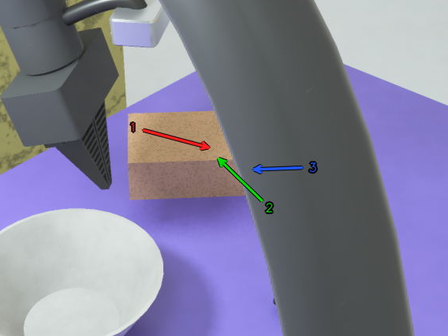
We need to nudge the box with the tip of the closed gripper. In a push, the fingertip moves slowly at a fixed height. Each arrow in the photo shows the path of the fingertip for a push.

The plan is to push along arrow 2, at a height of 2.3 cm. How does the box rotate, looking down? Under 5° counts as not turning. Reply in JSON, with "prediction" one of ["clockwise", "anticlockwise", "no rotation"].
{"prediction": "anticlockwise"}
